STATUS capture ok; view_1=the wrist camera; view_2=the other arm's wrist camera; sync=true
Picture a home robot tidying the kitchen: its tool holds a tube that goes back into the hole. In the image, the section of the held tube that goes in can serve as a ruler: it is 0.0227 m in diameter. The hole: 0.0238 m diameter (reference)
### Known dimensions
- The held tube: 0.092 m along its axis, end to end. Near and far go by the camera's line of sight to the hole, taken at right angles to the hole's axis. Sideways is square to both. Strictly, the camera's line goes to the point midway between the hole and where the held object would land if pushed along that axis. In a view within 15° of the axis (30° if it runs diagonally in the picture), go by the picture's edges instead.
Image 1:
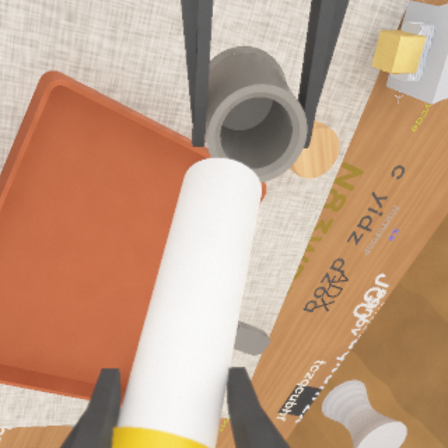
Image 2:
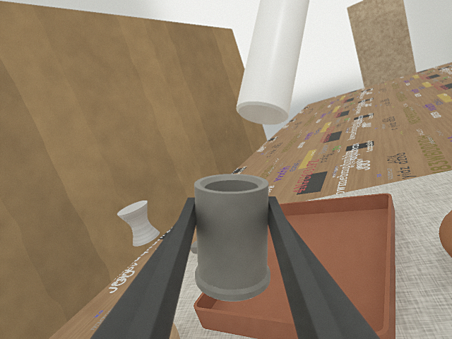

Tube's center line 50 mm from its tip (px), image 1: (189, 333)
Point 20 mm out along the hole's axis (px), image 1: (266, 159)
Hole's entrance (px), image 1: (257, 136)

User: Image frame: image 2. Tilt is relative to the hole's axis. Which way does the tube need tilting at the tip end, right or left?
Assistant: Right

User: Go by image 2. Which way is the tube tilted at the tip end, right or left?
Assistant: Left
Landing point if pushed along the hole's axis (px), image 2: (260, 179)
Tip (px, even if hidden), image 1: (222, 185)
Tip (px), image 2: (261, 115)
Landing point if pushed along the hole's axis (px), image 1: (214, 148)

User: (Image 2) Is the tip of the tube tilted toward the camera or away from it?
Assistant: toward

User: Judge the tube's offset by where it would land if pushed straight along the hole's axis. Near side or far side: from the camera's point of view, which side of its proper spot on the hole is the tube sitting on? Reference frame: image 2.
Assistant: Far side
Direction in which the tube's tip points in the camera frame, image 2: [-0.21, 0.96, -0.18]
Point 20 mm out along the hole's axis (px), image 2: (230, 137)
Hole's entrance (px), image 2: (231, 182)
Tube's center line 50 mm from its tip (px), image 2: (281, 15)

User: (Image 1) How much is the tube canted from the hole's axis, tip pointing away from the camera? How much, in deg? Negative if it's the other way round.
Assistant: -18

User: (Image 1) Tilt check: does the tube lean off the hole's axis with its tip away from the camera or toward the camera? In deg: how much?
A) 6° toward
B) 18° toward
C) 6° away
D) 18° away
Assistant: B
